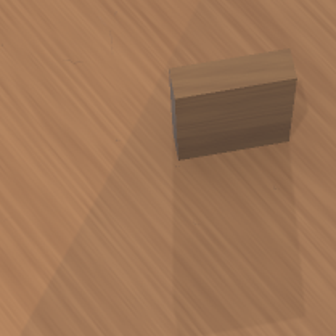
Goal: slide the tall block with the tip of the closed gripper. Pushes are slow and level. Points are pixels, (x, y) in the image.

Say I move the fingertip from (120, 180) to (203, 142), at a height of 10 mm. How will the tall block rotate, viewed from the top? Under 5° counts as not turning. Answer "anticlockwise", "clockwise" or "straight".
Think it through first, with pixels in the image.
In the image, it goes mostly right.
The center of mass is at (231, 106). Projected to the push's height, it's at (231, 129).
The push's line passes through the center of mass.
Pushing right, through the center of mass, slides it with almost no turn.
Answer: straight
